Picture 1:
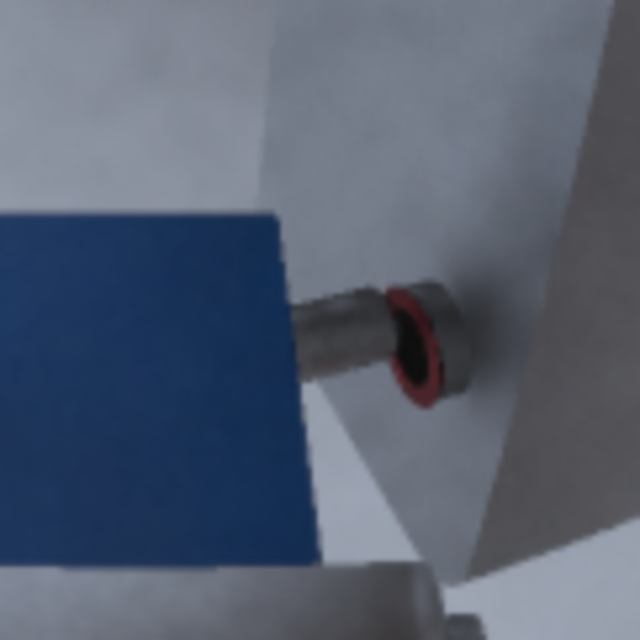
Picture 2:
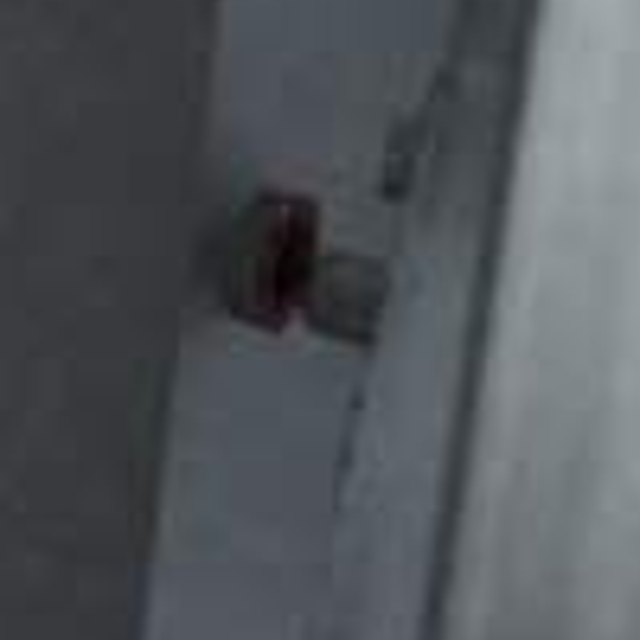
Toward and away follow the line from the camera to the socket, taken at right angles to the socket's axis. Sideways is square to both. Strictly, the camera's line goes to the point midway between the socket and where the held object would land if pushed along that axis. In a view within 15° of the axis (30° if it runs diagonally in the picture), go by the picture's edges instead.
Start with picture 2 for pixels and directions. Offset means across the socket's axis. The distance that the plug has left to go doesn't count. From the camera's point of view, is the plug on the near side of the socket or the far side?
The far side.

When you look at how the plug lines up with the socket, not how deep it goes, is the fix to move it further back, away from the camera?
No

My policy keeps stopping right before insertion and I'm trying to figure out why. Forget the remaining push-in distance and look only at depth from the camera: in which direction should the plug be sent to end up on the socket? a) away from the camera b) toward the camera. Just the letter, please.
b

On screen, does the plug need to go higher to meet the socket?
Yes

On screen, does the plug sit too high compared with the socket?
No
